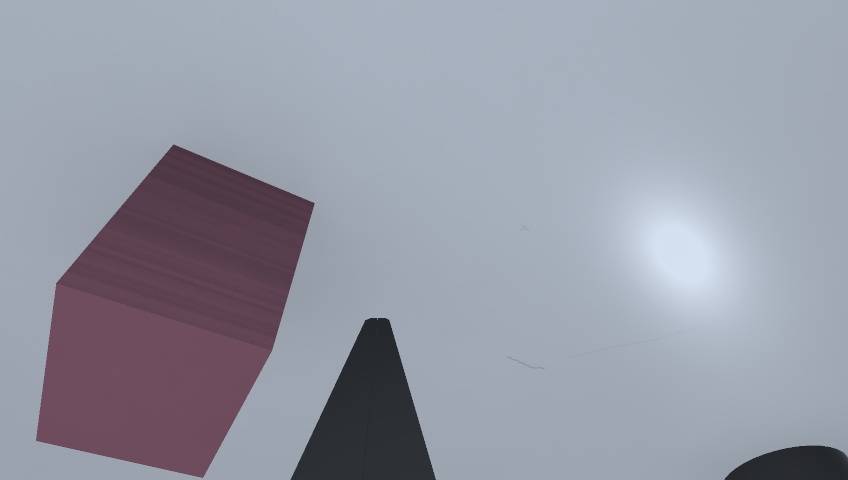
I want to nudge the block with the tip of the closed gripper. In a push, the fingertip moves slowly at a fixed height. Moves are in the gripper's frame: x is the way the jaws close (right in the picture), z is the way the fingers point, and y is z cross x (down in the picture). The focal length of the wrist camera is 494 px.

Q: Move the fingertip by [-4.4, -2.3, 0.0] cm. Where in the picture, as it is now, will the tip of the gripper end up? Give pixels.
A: [175, 261]

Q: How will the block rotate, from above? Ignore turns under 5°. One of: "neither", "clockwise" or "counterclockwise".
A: counterclockwise
